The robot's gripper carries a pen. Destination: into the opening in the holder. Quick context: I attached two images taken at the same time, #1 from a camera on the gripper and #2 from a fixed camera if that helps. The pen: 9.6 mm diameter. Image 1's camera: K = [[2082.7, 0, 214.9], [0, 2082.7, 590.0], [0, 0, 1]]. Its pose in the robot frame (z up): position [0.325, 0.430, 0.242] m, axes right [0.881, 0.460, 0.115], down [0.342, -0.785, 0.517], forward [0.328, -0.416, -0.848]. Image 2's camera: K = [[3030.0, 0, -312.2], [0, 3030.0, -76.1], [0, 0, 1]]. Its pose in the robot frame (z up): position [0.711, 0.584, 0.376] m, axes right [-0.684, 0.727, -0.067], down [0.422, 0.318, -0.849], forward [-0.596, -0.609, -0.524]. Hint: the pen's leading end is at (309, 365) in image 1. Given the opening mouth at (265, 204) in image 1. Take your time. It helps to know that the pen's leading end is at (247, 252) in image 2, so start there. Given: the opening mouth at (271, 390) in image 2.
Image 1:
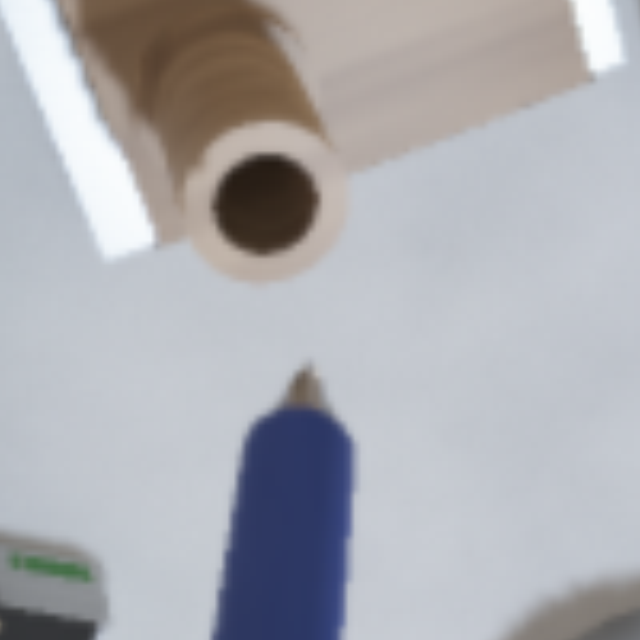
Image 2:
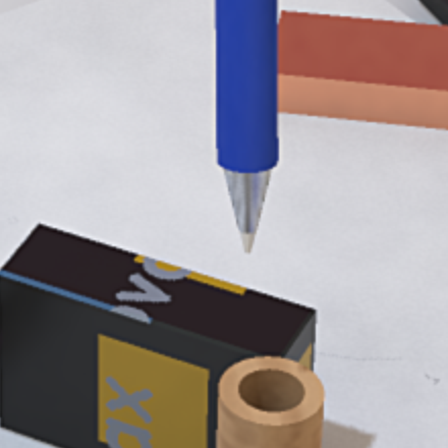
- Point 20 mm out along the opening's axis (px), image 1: (295, 283)
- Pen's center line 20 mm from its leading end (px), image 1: (295, 482)
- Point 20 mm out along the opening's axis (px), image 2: (275, 293)
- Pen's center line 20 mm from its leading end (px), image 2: (247, 136)
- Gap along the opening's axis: 27.8 mm
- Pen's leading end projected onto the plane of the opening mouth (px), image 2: (242, 387)
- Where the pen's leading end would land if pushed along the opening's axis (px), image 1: (266, 247)
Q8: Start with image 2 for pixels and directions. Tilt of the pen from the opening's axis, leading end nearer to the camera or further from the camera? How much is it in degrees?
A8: Nearer, 12°
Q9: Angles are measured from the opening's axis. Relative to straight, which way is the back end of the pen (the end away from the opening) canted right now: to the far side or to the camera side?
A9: Far side
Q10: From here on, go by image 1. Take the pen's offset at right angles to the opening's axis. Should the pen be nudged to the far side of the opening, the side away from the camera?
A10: No
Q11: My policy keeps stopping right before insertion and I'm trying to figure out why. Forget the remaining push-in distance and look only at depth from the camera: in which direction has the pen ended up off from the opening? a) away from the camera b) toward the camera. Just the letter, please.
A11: a
